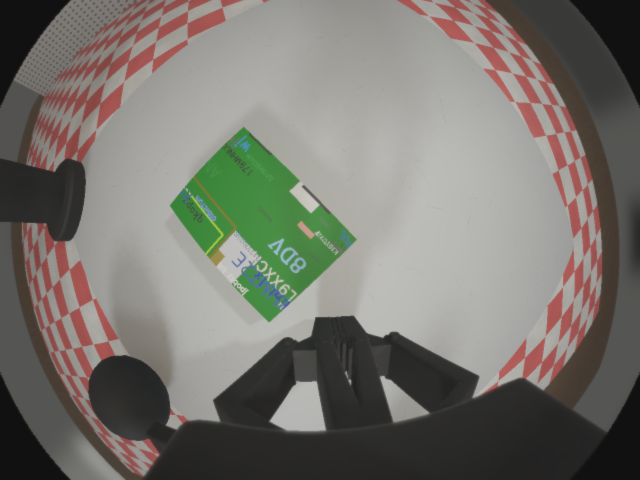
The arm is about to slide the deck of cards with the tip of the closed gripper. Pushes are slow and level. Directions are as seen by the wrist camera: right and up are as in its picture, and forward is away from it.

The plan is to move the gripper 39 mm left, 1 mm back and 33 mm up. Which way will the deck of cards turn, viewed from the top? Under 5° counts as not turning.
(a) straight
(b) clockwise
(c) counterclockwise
b
